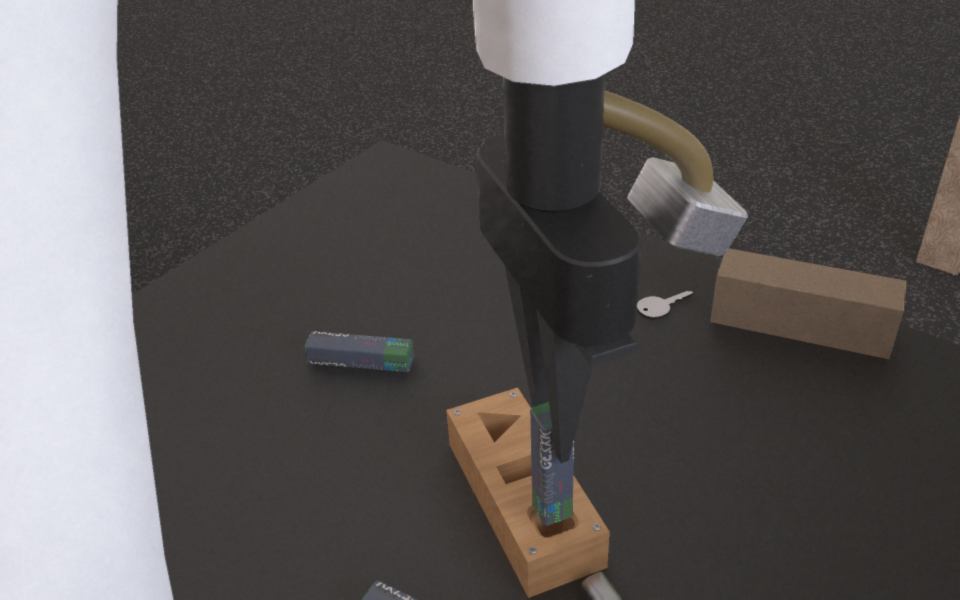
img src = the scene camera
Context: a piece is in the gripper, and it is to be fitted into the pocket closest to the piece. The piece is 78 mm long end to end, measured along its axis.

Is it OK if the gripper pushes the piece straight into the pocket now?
Yes. It's lined up and straight, so slide it straight in.

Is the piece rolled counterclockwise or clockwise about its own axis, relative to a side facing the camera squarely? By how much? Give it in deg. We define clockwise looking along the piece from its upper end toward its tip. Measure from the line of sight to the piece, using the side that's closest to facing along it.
25° counterclockwise

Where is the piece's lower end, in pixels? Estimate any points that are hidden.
(552, 510)

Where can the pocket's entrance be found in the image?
(552, 517)

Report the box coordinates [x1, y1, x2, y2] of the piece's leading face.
[532, 495, 572, 526]

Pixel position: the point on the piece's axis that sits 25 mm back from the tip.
(552, 481)

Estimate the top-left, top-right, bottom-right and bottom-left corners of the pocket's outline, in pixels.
(528, 509), (561, 497), (577, 524), (543, 537)

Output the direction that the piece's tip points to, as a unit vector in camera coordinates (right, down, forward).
[0.05, 0.79, 0.62]

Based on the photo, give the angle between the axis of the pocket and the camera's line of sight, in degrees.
39

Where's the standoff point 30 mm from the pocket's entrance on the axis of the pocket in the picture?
(552, 482)

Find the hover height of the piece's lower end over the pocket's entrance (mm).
6.3

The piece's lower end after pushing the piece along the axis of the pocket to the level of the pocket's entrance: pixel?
(552, 517)

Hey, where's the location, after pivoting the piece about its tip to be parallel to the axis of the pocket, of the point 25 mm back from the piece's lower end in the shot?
(552, 481)
